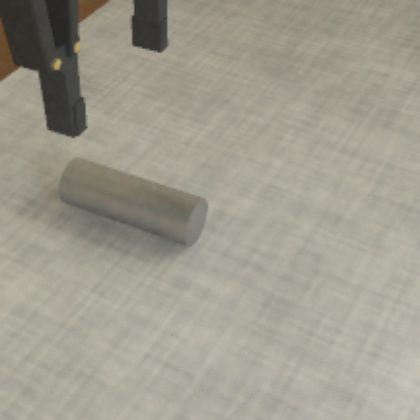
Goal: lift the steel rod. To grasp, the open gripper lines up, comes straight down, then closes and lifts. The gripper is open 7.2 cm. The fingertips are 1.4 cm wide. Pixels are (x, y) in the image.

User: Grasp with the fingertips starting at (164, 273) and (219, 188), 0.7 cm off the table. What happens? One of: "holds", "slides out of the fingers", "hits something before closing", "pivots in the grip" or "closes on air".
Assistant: holds
